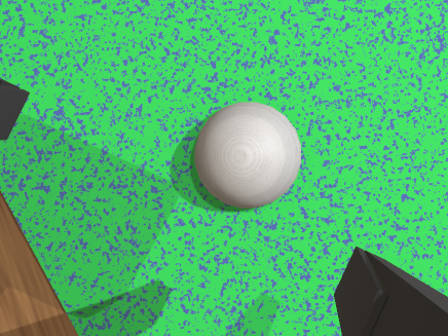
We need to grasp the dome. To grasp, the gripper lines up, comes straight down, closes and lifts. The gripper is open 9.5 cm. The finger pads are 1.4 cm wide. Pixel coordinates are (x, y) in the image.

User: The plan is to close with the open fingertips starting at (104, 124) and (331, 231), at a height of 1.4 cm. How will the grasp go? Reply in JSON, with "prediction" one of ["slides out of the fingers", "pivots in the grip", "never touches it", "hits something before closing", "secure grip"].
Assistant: {"prediction": "slides out of the fingers"}
